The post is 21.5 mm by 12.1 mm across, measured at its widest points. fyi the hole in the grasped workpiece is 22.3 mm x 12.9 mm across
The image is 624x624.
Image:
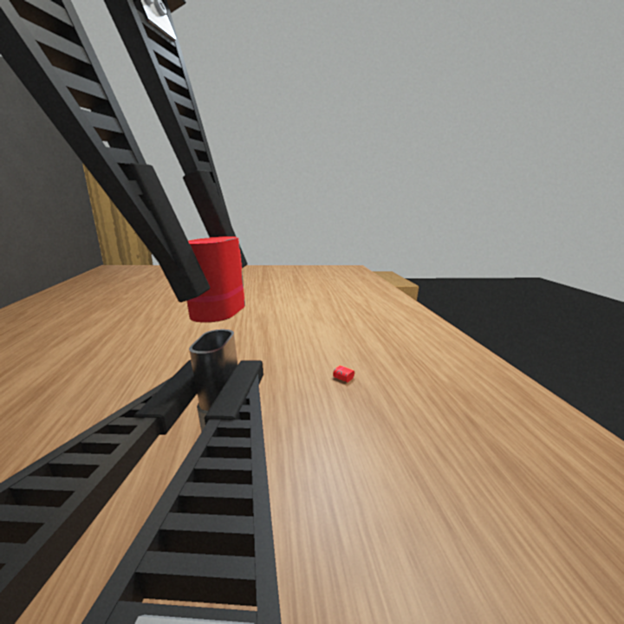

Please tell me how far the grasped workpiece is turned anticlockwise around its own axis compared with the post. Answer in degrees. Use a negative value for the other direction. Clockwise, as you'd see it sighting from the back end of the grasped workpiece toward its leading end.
-5
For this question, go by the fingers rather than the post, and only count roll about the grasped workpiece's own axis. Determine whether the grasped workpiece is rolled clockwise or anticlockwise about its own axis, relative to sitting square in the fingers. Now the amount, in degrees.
0°
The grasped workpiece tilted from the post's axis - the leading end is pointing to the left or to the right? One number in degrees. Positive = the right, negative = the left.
-1
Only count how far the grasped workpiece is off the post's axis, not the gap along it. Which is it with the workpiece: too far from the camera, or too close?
Too far from the camera, 5.1 mm.
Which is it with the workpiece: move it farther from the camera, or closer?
Move it closer to the camera, 5.1 mm.
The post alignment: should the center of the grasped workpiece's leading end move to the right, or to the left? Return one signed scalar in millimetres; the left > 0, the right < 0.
+3.6
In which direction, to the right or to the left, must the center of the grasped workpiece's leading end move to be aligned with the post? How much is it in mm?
left, 3.6 mm
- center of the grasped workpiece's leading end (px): [219, 311]
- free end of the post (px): [212, 340]
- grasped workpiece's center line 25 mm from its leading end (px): [209, 241]
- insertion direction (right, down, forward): [0.03, 0.93, 0.35]
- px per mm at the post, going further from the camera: 1.0
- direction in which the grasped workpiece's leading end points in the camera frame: [0.03, 0.94, 0.33]
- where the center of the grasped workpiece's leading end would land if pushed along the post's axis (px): [222, 333]
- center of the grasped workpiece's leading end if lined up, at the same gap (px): [209, 317]
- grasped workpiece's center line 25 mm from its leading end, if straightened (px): [209, 241]
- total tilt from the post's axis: 1°
